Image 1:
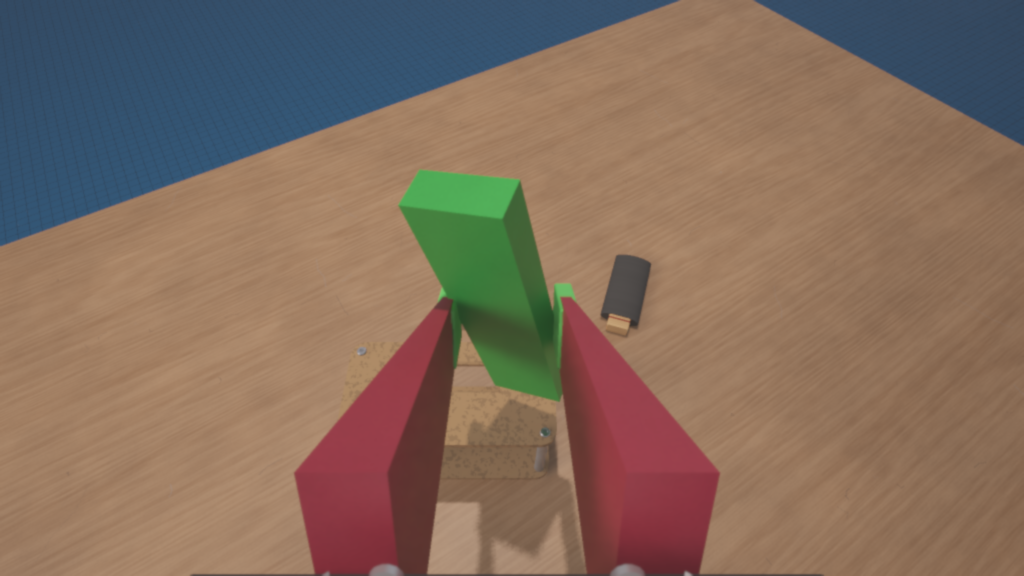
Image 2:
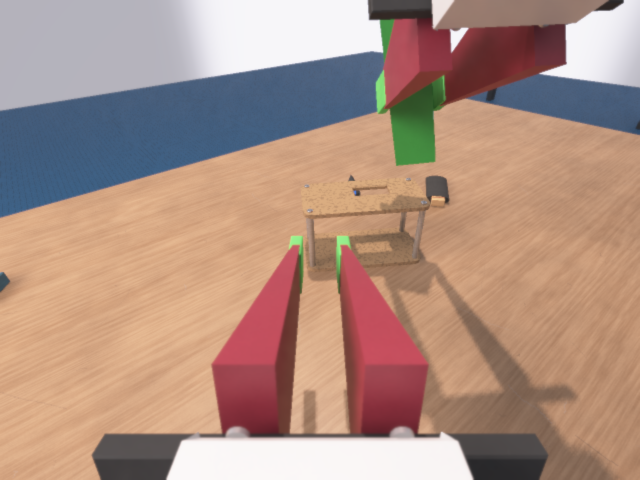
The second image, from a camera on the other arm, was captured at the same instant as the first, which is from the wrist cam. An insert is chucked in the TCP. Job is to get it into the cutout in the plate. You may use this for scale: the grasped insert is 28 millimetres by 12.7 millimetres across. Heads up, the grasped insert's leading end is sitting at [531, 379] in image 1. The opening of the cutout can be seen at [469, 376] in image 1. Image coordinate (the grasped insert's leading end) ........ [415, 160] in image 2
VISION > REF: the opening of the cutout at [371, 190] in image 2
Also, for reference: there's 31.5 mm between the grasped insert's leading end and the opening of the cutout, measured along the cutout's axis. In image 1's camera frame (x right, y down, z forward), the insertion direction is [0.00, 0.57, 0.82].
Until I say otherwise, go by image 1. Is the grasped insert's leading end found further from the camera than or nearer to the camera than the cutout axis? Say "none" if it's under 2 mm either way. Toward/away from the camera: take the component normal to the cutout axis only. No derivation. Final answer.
Nearer
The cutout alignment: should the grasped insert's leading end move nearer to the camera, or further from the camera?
Further
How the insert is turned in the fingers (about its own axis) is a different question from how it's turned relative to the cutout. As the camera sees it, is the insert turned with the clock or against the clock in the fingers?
with
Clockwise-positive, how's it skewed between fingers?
+20.0°
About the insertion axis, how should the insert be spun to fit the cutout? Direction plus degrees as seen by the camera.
CCW 19.9°
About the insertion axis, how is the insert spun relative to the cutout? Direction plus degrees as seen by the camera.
CW 19.9°
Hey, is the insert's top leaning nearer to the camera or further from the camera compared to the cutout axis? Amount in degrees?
Further, 0.7°
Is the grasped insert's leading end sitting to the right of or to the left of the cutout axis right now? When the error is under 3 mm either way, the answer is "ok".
Right
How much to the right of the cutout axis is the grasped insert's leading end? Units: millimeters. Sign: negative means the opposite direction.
+27.5
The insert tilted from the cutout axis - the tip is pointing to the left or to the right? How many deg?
Right, 11.8°
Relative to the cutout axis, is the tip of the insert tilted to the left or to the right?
Right
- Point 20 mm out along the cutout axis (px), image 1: [466, 357]
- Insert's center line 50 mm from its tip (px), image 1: [506, 315]
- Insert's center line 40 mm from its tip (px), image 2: [411, 106]
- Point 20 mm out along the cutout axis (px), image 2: [373, 167]
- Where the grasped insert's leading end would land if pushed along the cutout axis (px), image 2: [410, 197]
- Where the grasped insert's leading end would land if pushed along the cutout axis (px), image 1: [528, 409]
